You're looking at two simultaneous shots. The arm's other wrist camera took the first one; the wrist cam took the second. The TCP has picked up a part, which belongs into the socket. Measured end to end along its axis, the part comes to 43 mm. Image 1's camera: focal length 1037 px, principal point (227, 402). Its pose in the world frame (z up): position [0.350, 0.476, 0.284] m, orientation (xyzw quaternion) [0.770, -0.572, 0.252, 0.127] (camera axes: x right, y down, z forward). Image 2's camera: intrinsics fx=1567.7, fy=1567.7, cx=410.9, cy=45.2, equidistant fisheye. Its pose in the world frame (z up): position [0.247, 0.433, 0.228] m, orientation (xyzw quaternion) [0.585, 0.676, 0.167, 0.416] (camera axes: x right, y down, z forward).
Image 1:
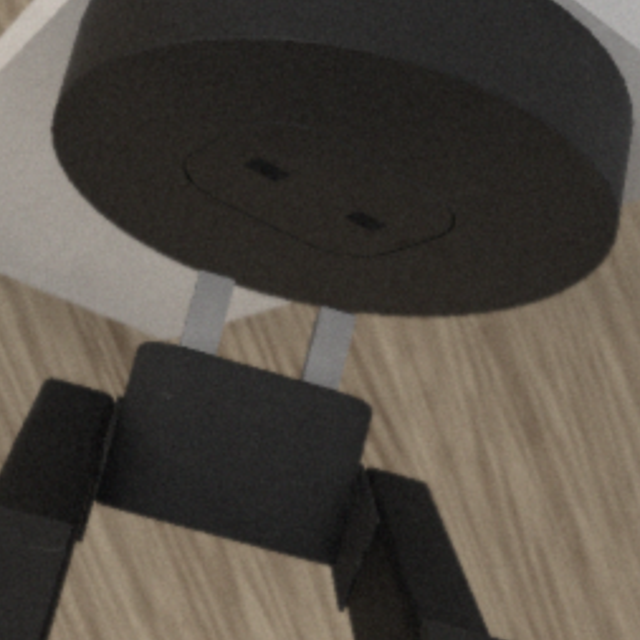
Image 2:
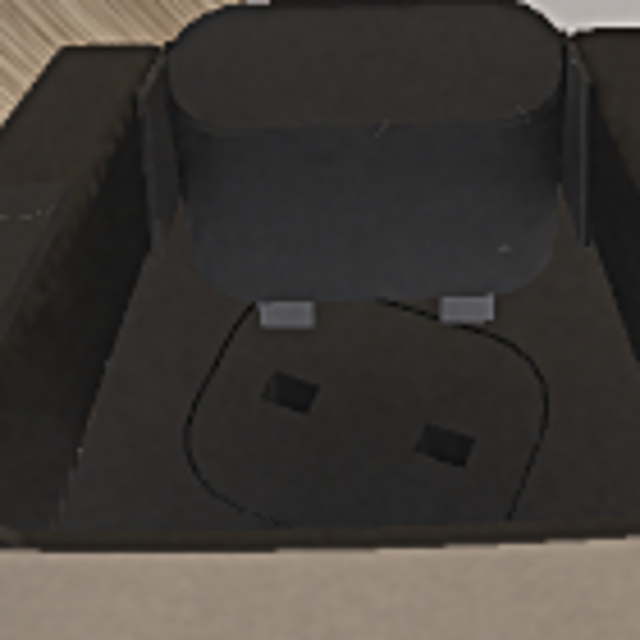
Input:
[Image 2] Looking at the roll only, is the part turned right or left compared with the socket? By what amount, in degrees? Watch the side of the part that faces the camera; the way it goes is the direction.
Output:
24° right
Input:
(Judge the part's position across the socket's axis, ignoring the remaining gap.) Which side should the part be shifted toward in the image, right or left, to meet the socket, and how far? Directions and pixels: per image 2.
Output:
Left, 2.8 mm
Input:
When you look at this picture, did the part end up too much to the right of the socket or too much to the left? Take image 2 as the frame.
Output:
right
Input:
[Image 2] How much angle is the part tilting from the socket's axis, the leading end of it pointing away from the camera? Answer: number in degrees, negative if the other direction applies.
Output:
-6
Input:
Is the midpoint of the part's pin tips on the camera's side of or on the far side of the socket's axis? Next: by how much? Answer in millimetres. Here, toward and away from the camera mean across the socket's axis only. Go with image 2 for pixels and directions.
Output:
5.6 mm to the far side
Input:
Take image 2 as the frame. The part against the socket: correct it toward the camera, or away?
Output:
toward the camera
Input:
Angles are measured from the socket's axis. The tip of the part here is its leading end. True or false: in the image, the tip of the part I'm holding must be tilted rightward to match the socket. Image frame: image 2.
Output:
True
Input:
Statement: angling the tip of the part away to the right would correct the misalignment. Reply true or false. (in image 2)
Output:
true
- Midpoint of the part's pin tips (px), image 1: (277, 293)
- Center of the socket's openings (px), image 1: (318, 196)
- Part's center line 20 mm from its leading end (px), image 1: (248, 402)
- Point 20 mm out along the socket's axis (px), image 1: (294, 302)
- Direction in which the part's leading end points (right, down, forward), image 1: [0.26, -0.96, 0.14]
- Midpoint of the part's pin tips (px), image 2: (377, 314)
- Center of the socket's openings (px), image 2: (366, 418)
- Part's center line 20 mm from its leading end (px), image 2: (372, 208)
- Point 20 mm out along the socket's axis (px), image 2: (357, 343)
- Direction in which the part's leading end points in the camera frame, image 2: [0.01, 0.73, 0.68]
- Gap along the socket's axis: 16.9 mm
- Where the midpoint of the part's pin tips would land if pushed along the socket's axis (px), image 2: (383, 379)
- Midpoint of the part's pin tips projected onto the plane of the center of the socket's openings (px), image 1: (297, 205)
